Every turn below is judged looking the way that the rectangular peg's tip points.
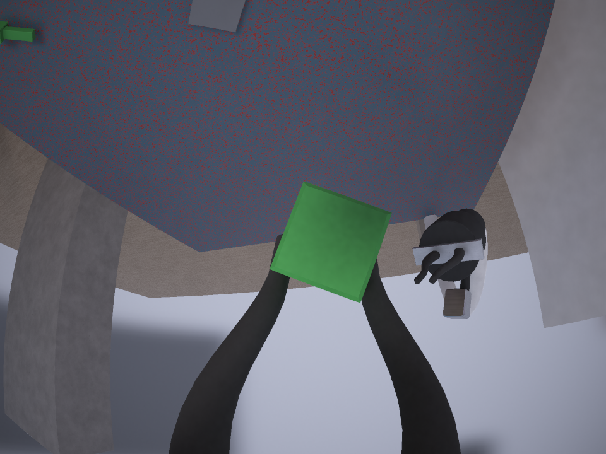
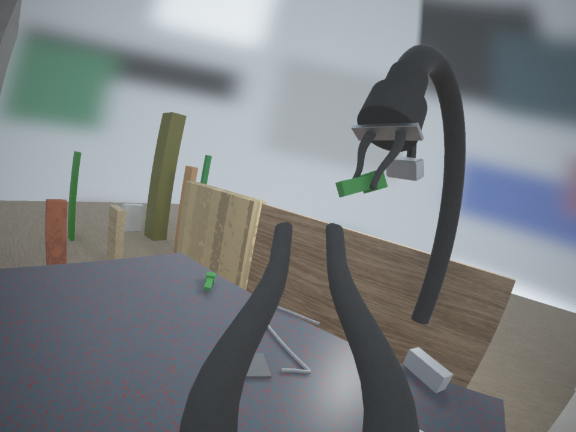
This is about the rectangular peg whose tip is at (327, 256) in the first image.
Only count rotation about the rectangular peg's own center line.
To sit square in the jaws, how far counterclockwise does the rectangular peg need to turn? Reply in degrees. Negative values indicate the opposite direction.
19
